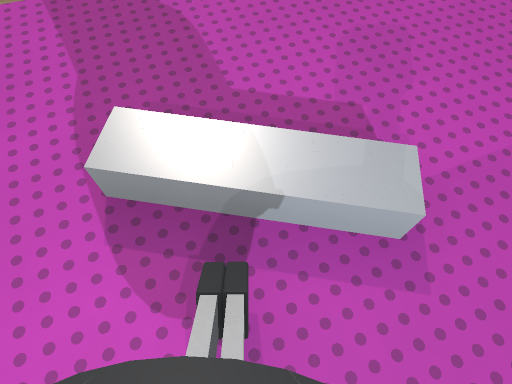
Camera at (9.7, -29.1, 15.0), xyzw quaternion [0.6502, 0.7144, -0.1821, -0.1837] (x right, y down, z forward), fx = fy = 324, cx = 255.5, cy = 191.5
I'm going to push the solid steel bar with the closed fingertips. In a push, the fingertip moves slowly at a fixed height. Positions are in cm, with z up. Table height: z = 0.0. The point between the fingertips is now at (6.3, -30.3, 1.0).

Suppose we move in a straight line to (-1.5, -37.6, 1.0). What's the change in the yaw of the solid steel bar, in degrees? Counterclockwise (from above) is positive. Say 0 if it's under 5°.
-22

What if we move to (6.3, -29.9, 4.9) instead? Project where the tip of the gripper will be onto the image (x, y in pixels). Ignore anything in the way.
(232, 253)

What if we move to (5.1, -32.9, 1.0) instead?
(172, 252)
